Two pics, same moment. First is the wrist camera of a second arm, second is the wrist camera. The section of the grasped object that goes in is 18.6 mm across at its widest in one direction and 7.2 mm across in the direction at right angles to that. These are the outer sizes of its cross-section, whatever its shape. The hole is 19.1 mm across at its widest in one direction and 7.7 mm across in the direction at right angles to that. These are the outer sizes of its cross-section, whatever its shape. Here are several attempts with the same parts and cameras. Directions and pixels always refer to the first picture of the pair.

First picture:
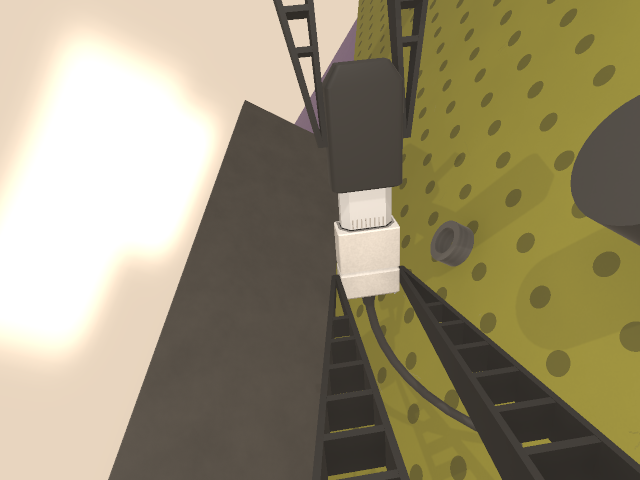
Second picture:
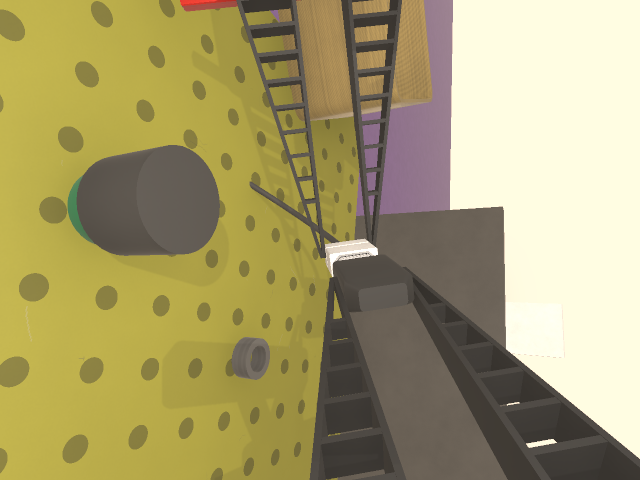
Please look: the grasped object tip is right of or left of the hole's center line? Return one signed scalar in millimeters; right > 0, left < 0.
0

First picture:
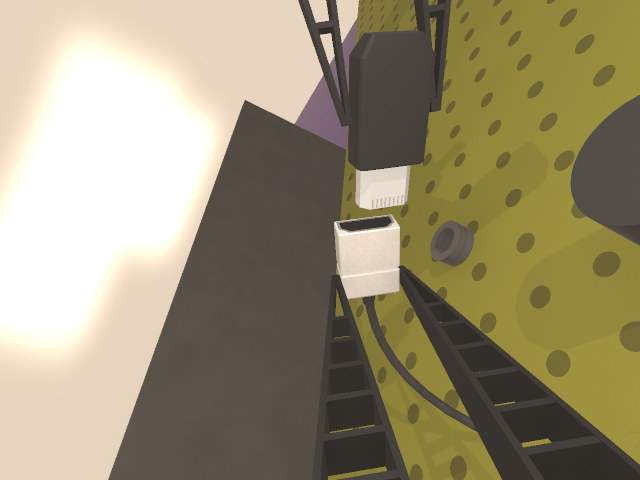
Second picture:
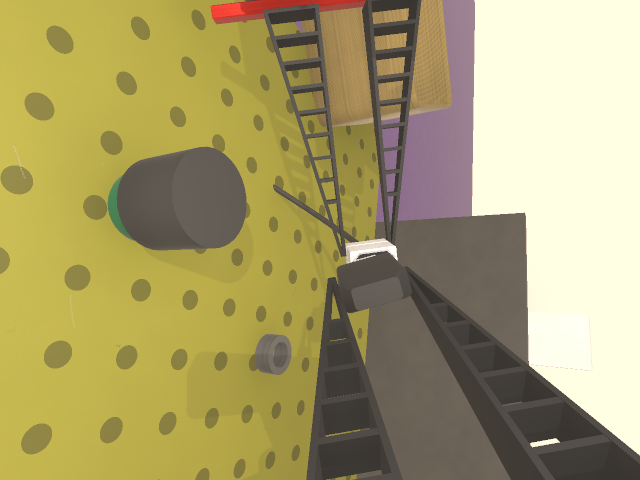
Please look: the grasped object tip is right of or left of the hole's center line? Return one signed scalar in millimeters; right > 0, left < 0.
6

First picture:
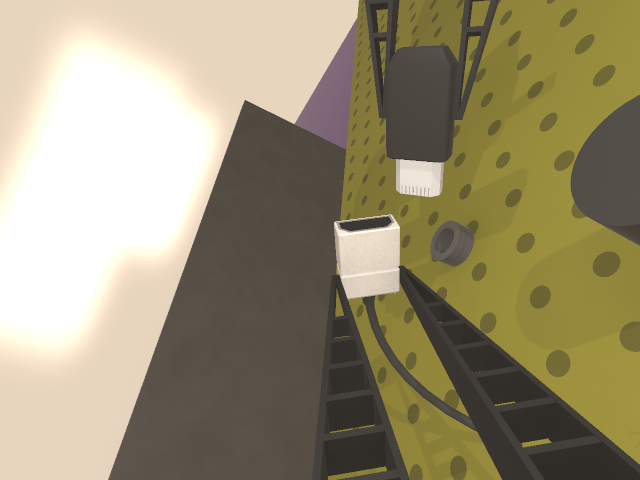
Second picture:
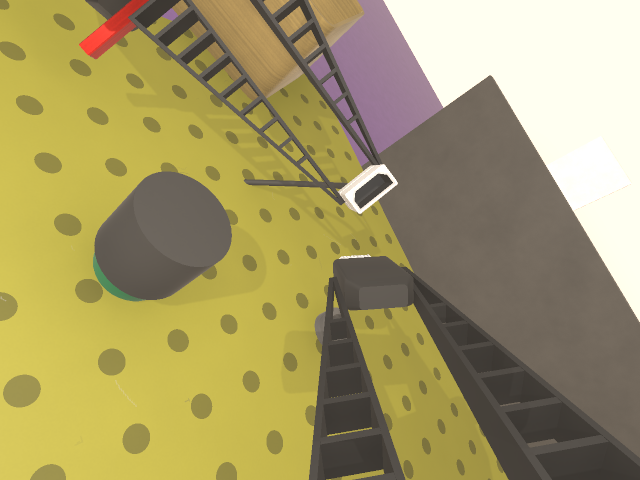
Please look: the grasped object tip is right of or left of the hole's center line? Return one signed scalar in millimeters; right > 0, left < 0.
20
